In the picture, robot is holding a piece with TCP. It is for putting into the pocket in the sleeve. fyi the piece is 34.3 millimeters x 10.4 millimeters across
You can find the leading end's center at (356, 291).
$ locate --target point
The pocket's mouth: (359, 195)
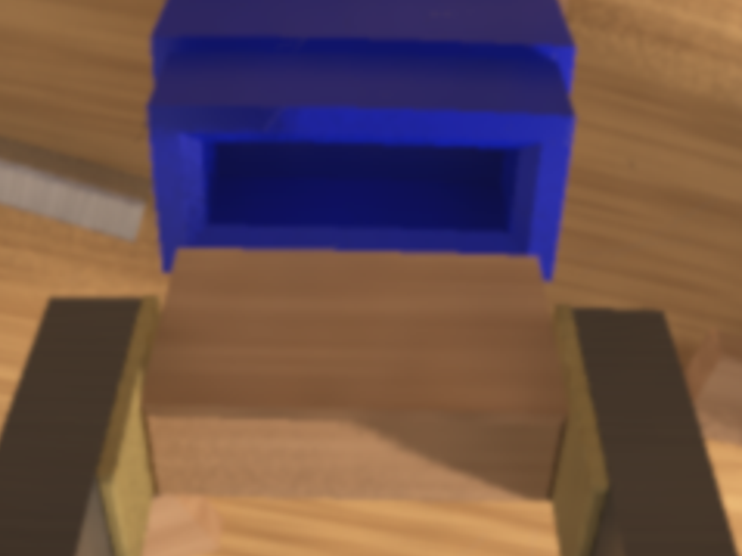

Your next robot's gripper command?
It's lined up and straight, so slide it straight in.

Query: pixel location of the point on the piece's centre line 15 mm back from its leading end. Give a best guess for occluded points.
(354, 393)

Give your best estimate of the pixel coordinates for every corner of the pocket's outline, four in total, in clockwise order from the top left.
(198, 149), (521, 157), (511, 242), (204, 235)

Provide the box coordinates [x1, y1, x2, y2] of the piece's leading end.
[186, 250, 529, 331]

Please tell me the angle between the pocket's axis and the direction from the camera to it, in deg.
31°

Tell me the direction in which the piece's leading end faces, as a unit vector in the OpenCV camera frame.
[-0.01, -0.65, 0.76]

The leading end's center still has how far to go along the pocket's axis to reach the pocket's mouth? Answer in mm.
17 mm

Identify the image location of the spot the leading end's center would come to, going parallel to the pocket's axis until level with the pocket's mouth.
(359, 198)
